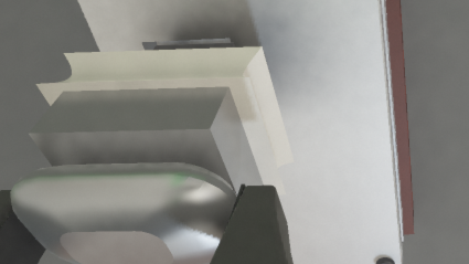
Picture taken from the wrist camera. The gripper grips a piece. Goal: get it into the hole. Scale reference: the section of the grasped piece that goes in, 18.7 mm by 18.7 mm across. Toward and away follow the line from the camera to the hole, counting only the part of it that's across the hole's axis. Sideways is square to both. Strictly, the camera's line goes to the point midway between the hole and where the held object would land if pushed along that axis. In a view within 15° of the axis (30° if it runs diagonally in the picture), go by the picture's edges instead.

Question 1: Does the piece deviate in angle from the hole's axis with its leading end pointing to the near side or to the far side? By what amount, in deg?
near side, 6°
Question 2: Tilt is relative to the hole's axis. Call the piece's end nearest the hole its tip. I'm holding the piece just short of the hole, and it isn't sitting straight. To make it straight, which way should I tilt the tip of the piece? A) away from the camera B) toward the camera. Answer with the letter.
A
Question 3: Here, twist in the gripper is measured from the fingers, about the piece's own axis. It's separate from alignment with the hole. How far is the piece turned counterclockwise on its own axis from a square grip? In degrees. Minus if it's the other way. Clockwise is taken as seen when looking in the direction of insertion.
0
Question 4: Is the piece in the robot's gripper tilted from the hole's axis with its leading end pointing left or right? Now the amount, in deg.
left, 3°
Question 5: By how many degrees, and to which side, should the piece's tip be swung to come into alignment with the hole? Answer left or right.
3 degrees, right
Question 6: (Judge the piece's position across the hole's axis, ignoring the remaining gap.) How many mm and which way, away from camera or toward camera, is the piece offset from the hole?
3.7 mm toward the camera.
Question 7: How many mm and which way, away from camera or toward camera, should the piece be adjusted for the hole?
3.7 mm away from the camera.
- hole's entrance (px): (198, 78)
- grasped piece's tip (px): (208, 74)
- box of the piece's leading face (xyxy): [159, 42, 252, 103]
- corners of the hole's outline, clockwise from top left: (141, 42), (229, 38), (249, 111), (169, 115)
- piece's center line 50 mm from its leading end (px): (119, 246)
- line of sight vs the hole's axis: 37°
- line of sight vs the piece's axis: 42°
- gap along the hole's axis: 1.3 mm
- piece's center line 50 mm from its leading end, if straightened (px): (115, 226)
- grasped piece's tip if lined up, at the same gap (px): (196, 81)
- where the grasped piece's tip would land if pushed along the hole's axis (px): (209, 71)
